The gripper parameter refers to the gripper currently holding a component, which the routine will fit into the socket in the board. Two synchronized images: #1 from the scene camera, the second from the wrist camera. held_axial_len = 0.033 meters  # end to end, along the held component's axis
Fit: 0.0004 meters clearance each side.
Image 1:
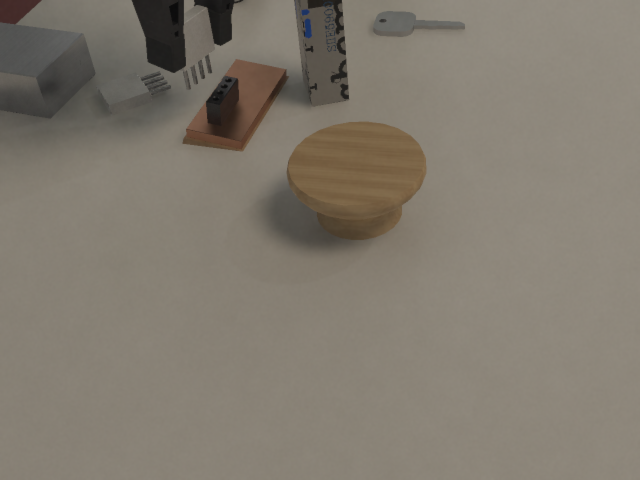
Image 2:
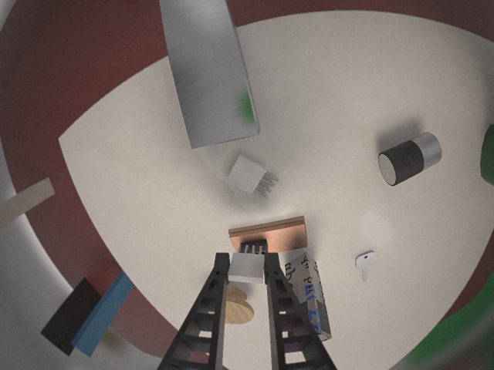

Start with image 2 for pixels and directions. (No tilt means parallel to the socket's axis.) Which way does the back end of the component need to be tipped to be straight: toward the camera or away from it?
The back end needs to be tipped away from the camera.

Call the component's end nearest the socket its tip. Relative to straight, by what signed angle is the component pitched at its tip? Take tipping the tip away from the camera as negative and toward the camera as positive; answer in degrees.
-6°

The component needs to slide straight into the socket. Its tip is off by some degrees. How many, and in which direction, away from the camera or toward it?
6 degrees, away from the camera.

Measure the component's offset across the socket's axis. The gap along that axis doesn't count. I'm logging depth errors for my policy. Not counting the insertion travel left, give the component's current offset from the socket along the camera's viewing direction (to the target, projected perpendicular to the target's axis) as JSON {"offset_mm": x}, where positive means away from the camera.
{"offset_mm": -11}

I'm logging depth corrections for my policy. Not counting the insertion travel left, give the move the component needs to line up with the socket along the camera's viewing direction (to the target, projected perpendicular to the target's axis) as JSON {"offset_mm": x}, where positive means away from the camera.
{"offset_mm": 11}

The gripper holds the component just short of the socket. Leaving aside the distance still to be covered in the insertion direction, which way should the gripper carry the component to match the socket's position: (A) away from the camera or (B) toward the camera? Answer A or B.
A

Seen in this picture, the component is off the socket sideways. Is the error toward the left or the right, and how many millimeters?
Toward the left, 3 mm

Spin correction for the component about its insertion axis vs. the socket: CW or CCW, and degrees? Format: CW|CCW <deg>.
CCW 16

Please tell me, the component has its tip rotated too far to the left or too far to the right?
Too far to the right.
